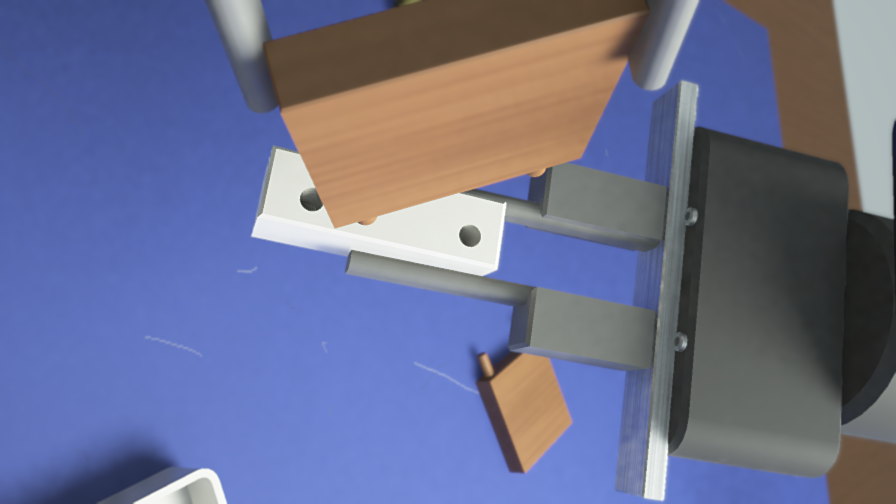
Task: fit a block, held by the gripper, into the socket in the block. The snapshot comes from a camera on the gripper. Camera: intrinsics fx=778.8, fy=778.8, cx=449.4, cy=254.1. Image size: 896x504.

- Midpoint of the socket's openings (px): (393,218)
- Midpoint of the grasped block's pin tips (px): (450,190)
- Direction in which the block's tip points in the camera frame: [-0.01, 0.25, 0.97]
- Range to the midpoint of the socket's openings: 18.3 cm
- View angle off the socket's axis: 19°
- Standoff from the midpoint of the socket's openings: 16.1 mm
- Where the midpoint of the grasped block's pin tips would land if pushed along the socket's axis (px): (430,207)
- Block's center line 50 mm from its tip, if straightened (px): (545,111)
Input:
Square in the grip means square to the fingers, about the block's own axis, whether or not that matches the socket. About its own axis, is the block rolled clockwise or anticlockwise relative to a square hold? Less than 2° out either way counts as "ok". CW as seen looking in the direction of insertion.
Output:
Anticlockwise
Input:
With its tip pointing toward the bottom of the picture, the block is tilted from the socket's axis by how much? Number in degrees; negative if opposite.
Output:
4
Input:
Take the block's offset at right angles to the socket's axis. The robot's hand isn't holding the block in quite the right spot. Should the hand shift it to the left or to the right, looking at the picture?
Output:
It should shift it to the left.
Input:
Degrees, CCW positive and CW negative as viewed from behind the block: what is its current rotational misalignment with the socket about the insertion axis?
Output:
25°
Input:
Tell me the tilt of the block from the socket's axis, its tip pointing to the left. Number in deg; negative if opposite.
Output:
-17
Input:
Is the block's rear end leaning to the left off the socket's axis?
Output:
Yes
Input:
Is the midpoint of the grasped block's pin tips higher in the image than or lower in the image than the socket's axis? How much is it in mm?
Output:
Higher, 3.3 mm
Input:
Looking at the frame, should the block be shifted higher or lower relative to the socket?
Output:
Lower
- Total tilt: 17°
